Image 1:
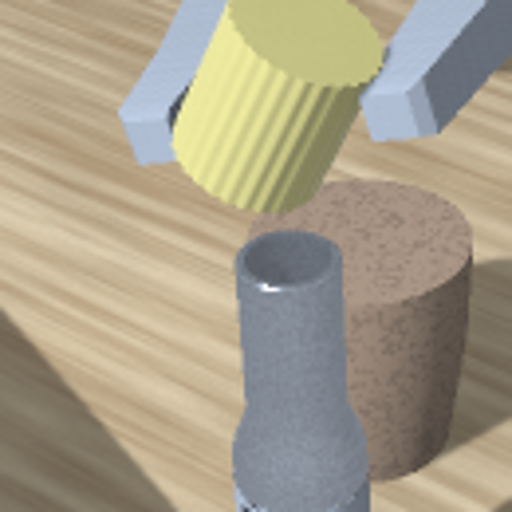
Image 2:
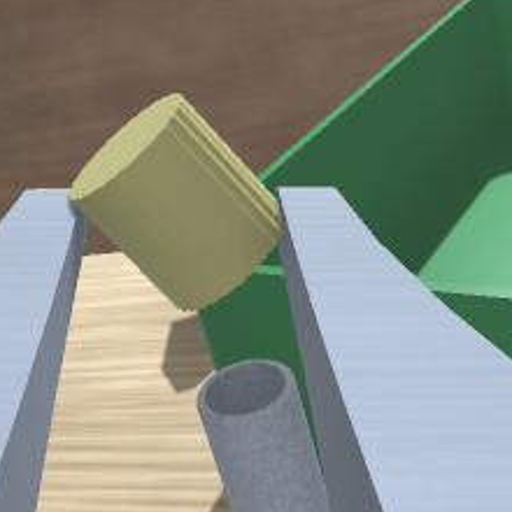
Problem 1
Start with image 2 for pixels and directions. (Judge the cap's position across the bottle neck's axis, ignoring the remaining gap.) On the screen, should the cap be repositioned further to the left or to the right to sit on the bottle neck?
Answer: It should be repositioned further to the left.
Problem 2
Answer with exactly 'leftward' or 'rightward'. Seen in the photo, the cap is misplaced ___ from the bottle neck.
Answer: rightward
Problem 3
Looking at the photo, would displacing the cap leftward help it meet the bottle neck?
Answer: Yes
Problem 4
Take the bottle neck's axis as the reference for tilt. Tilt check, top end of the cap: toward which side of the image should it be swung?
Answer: Right
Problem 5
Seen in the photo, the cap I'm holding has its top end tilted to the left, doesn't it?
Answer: Yes
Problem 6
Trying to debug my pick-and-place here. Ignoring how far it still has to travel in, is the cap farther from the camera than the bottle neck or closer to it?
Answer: Farther
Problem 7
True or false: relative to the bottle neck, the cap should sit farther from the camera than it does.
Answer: False
